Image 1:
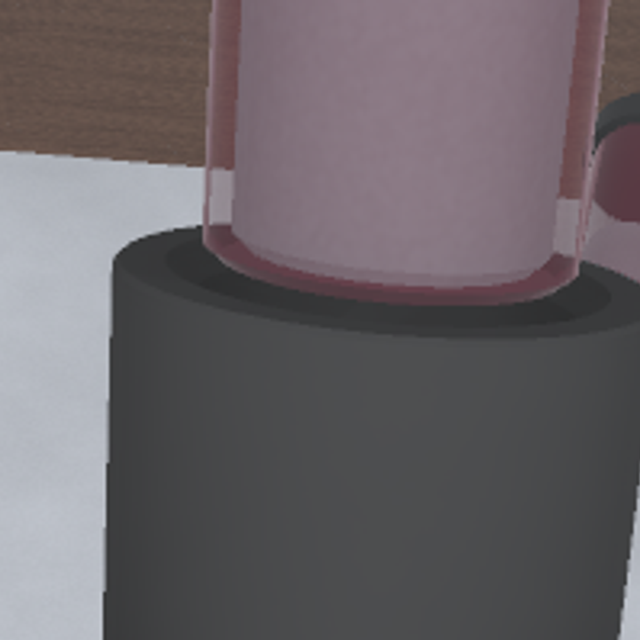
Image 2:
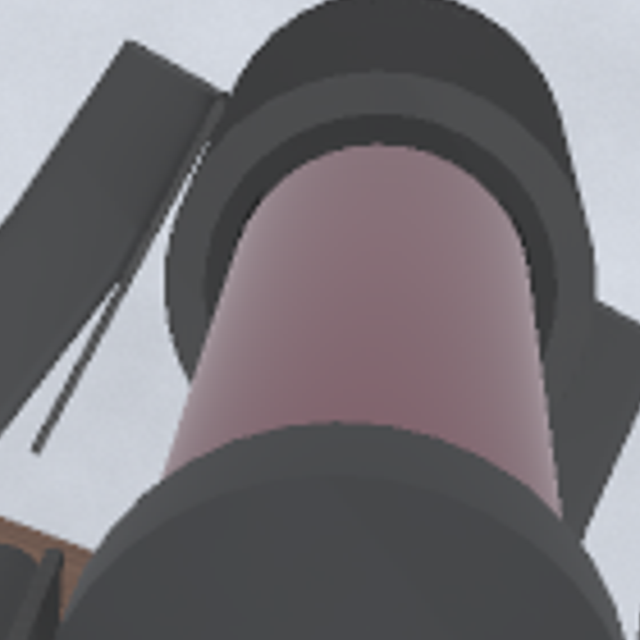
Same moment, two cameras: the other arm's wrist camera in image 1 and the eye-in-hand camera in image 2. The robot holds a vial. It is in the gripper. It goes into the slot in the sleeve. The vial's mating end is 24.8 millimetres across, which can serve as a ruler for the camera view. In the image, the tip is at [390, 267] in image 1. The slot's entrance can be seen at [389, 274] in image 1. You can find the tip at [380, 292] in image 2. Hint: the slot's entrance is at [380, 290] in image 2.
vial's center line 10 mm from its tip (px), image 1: [402, 110]
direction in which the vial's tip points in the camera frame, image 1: [-0.09, 0.91, 0.41]
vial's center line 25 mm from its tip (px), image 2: [374, 360]
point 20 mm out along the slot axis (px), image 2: [375, 344]
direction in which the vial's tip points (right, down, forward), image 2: [-0.01, -0.31, 0.95]
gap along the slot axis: 0.5 mm
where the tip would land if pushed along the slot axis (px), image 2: [380, 290]
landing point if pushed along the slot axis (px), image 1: [389, 274]
